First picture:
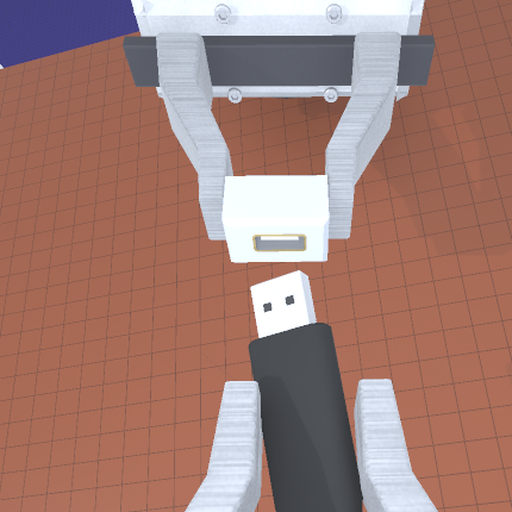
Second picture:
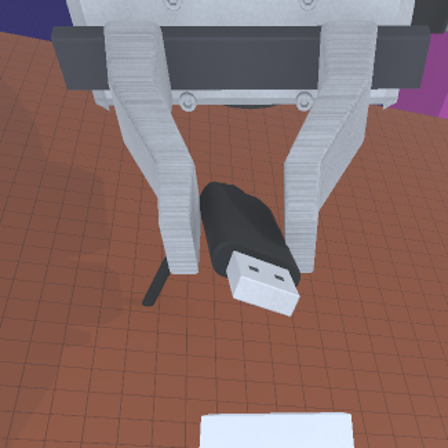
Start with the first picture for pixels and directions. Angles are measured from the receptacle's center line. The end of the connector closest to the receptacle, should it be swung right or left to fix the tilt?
It should be swung right.
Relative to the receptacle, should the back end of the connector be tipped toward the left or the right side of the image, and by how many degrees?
Toward the left side, 10 degrees
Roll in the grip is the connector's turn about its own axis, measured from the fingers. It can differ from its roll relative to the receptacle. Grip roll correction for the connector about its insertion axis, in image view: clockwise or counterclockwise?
clockwise
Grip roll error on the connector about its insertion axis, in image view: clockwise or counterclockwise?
counterclockwise
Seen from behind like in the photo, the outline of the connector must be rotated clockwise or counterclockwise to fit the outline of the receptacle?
clockwise
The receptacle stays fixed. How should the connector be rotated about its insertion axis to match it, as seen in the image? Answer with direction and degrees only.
clockwise 25 degrees
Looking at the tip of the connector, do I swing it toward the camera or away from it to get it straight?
Away
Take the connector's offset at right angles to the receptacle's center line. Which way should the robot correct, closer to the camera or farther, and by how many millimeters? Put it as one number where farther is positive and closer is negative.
+12 mm
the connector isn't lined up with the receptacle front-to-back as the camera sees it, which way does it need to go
back, away from the camera
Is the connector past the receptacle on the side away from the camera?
No
